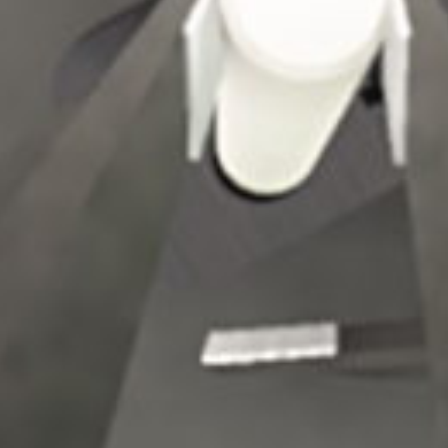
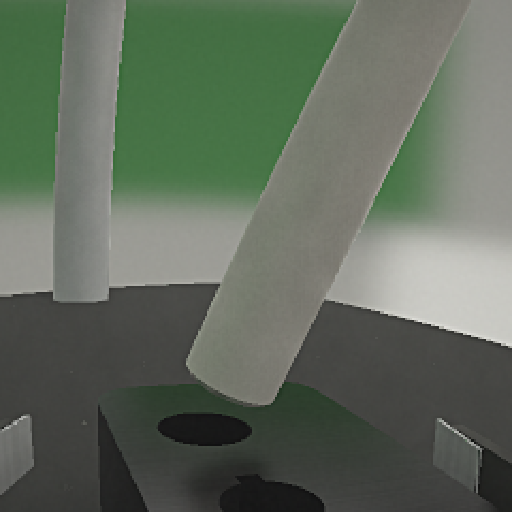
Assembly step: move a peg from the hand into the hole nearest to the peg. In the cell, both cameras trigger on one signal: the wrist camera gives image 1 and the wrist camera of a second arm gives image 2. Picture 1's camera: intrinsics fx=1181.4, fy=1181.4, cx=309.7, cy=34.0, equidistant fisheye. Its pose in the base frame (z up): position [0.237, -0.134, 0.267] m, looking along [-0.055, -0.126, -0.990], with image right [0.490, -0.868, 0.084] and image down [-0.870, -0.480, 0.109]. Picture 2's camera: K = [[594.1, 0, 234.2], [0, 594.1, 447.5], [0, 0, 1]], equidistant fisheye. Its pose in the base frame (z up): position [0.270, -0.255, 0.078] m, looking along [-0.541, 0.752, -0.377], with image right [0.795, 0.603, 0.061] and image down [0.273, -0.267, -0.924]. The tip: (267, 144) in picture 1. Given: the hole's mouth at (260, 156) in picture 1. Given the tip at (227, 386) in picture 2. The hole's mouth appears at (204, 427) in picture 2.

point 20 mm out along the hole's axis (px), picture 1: (264, 178)
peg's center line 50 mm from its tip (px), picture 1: (282, 90)
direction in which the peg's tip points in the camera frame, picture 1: [-0.08, 0.25, 0.96]
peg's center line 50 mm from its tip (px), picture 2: (340, 150)
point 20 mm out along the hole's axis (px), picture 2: (209, 331)
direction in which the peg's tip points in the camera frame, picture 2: [-0.41, 0.83, 0.39]
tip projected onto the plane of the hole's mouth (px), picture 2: (224, 431)
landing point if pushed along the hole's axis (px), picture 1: (265, 134)
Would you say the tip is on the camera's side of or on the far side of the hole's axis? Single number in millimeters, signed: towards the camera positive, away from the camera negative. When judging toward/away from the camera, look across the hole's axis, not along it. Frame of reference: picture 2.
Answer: 1.7
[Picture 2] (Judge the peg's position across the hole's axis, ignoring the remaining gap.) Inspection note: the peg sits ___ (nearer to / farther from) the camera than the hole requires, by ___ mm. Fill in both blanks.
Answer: Nearer to, 1.7 mm
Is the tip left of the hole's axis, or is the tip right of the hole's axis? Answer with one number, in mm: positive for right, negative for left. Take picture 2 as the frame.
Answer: 4.1
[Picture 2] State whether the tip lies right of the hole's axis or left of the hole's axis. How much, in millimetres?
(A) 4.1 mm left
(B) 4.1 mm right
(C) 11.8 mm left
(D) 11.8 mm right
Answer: B
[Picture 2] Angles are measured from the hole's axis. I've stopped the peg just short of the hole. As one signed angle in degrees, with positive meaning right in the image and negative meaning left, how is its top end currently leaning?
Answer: 20.6°
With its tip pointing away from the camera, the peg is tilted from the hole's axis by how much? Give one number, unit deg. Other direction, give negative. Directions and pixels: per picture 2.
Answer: 3.3
